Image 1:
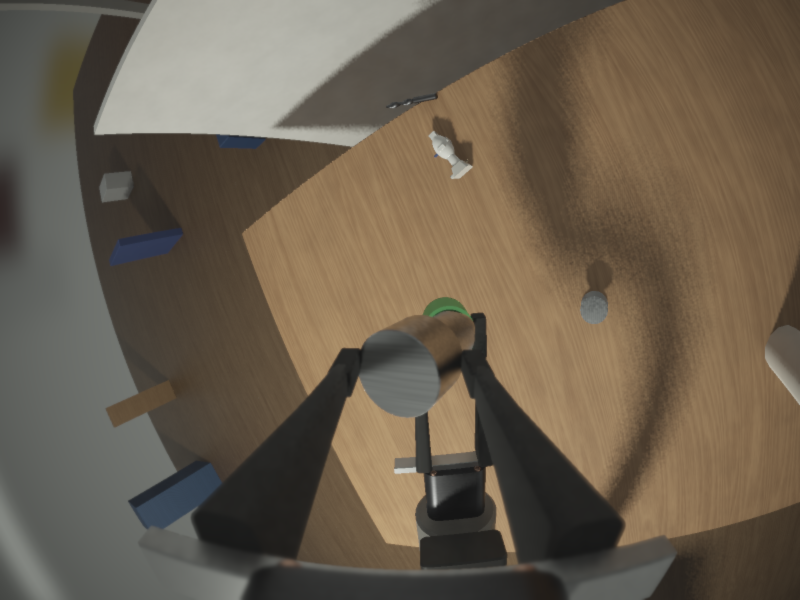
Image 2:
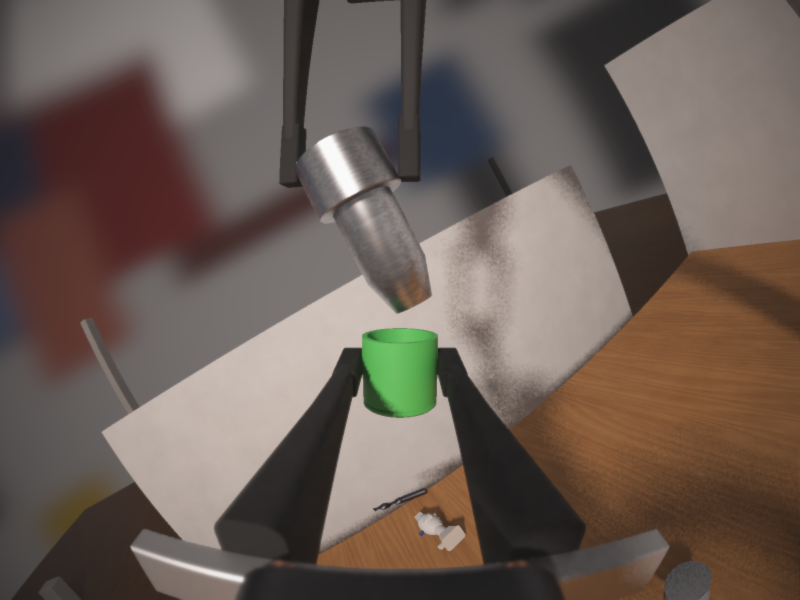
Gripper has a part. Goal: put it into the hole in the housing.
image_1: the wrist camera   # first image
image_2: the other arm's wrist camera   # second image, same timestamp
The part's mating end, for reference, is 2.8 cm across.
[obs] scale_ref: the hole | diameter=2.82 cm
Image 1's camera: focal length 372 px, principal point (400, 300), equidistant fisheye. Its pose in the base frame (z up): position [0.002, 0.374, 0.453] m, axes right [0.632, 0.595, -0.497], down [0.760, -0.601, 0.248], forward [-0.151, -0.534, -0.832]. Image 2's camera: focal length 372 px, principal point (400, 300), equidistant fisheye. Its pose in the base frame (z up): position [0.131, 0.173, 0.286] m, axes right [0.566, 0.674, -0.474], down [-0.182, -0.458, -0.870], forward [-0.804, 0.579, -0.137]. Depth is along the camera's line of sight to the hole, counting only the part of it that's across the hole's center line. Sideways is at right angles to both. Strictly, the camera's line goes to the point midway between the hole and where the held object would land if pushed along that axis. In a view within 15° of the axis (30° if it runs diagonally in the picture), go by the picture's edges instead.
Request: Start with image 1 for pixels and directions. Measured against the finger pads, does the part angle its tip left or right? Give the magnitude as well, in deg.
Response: 27° right

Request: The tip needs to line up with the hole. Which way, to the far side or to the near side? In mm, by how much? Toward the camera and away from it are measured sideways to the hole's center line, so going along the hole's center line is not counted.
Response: 2.9 mm to the far side

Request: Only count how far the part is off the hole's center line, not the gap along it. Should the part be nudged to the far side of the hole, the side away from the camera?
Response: Yes

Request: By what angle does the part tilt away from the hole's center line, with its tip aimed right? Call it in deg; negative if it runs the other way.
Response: 25

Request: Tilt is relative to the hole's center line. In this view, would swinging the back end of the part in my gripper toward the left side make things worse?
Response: Yes

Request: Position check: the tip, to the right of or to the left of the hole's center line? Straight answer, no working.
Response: right

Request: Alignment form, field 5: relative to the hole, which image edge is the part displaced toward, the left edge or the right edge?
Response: Right edge
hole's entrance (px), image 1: (449, 331)
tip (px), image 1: (460, 328)
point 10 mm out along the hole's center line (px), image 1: (450, 335)
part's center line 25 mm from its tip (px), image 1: (444, 340)
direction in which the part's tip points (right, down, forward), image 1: [0.49, -0.19, 0.85]
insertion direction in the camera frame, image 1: [0.03, -0.19, 0.98]
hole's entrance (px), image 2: (400, 335)
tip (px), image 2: (414, 304)
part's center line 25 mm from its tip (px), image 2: (387, 252)
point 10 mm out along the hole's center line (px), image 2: (400, 311)
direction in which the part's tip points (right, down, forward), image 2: [0.46, 0.89, 0.08]
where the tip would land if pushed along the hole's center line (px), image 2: (413, 332)
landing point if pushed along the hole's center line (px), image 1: (458, 322)
